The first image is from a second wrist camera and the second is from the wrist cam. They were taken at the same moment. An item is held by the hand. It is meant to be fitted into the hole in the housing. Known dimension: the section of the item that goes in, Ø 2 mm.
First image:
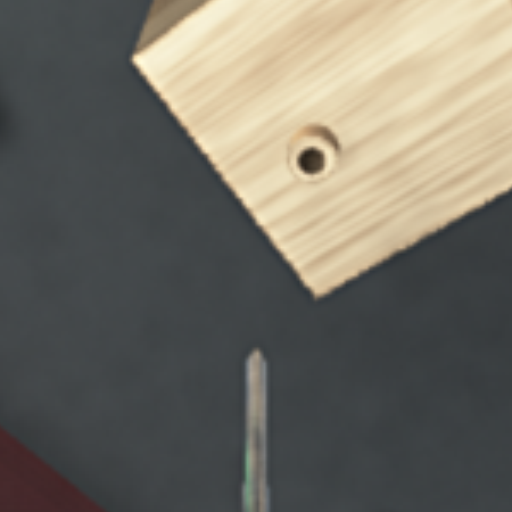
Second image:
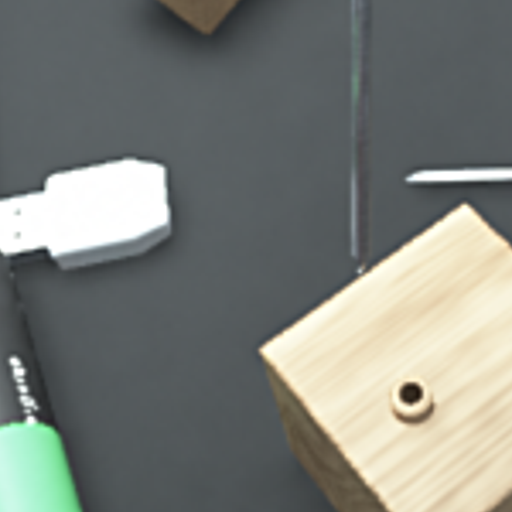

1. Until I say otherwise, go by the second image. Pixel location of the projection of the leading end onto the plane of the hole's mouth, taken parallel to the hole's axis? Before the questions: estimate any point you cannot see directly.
(389, 413)

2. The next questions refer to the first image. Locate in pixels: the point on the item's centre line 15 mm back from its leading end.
(256, 419)

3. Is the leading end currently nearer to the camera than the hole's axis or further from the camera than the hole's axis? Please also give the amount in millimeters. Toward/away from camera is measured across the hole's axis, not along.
3.2 mm further

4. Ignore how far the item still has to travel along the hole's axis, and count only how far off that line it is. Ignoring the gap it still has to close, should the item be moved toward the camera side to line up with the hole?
Yes

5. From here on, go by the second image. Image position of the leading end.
(362, 271)

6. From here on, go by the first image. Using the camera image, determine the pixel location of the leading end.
(256, 350)

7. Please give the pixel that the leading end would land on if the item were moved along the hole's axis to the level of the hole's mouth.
(286, 182)

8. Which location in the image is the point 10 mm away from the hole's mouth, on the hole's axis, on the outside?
(305, 203)

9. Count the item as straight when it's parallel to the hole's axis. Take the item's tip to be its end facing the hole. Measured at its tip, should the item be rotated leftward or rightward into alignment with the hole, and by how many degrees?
Rightward, 5°

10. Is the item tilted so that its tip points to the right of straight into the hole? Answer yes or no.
no

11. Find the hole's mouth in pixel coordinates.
(311, 161)

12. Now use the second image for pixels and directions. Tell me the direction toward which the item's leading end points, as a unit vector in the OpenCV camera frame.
[0.01, 0.81, 0.59]

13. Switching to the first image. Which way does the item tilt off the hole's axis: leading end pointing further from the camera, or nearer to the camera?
Further

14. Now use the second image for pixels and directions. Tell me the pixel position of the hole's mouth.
(410, 393)

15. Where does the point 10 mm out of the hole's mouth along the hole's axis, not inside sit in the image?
(404, 357)

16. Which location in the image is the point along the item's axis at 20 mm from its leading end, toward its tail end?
(361, 150)

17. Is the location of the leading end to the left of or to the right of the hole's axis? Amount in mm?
3.4 mm left

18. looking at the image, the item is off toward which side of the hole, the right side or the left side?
the left side
